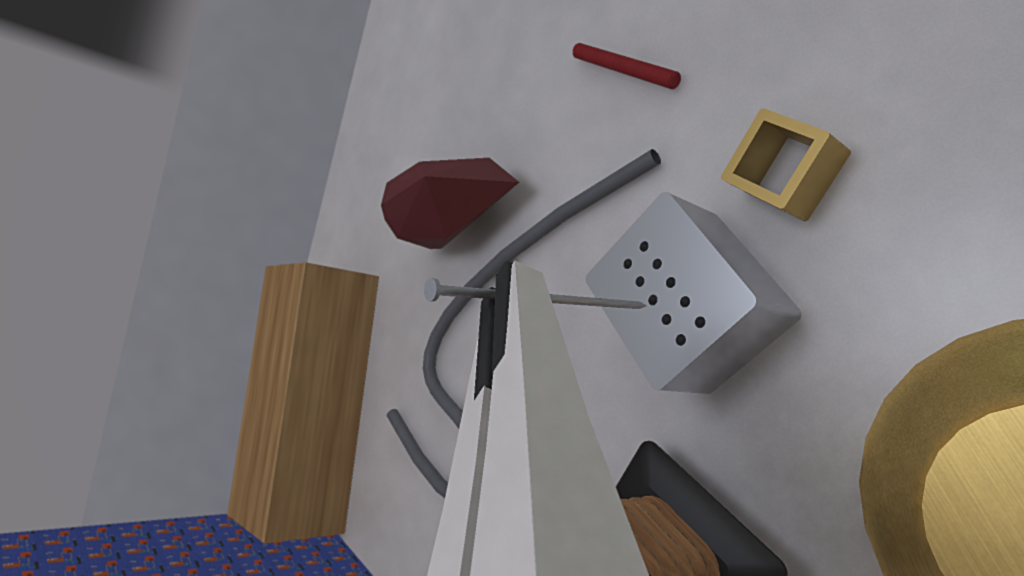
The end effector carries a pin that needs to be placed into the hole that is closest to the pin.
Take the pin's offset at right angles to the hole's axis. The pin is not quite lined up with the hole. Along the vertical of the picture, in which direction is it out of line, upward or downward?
Upward
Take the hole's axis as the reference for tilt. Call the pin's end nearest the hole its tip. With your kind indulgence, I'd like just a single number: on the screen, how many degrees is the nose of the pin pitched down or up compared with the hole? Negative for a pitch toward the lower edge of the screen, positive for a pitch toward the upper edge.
+5°
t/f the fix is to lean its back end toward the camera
true
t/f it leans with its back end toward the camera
false
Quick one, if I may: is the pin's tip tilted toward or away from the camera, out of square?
Toward
